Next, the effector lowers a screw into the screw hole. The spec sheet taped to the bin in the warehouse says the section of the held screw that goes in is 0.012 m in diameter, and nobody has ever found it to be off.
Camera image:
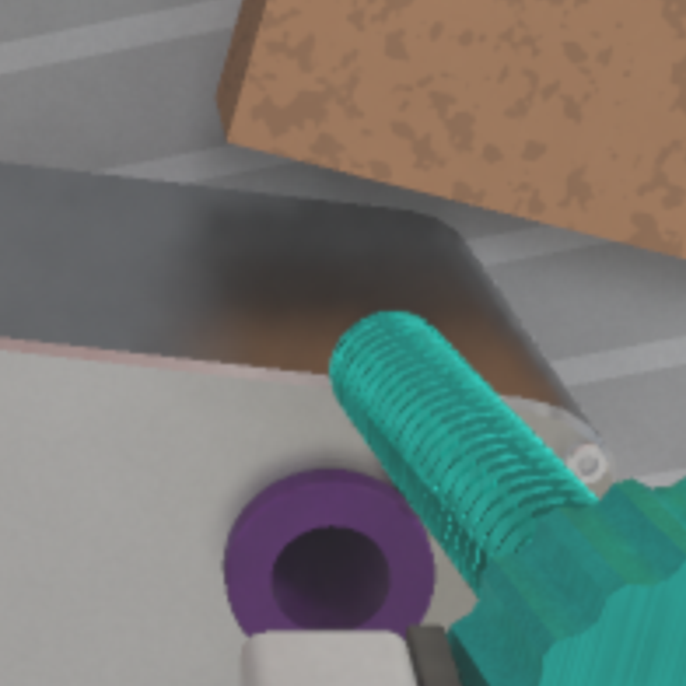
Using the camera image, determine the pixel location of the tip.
(386, 366)
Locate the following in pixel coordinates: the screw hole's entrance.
(330, 580)
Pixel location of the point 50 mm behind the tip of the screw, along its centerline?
(615, 642)
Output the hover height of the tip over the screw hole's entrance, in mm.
2 mm
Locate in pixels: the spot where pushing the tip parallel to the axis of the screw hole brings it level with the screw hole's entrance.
(382, 358)
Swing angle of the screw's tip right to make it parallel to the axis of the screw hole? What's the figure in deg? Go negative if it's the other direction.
+8
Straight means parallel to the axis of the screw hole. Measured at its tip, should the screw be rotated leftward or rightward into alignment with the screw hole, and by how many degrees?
Rightward, 8°
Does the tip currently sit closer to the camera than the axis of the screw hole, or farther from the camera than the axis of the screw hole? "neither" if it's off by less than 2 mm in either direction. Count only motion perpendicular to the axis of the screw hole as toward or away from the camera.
closer
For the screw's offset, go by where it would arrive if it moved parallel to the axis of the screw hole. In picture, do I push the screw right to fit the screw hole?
No
